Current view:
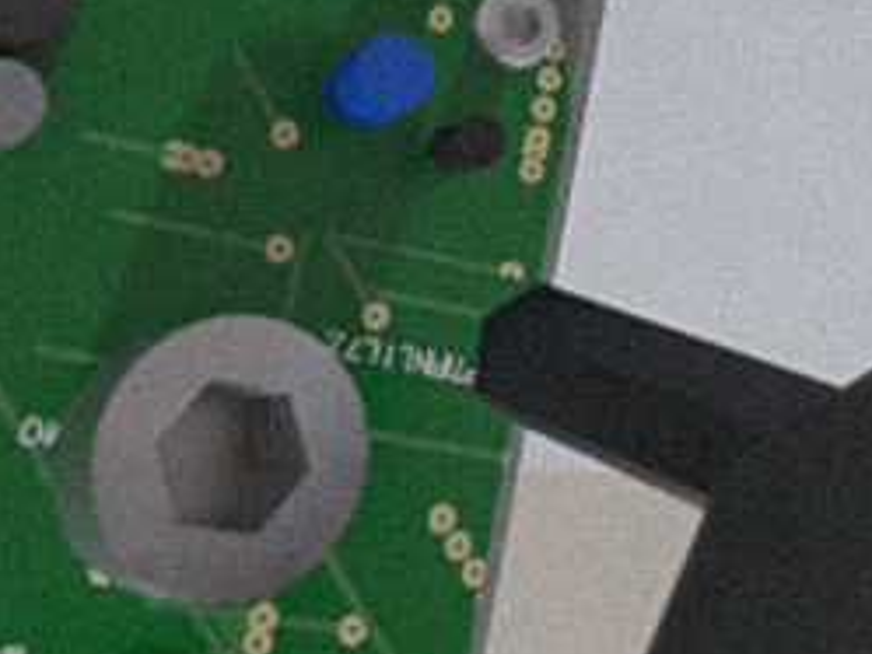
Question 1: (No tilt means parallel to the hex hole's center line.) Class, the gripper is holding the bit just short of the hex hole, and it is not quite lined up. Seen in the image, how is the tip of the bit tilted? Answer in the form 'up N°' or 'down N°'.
up 15°

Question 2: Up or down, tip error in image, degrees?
Up 15°

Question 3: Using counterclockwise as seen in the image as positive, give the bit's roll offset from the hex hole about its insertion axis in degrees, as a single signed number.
-20

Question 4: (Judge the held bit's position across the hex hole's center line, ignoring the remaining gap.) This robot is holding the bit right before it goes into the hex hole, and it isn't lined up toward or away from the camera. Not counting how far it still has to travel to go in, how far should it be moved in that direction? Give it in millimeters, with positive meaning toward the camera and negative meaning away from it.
+15.8 mm

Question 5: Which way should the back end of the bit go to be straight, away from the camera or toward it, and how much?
Toward the camera, 8 degrees.

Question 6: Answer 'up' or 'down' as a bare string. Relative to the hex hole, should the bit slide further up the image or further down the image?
down

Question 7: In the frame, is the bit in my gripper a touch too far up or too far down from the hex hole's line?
up
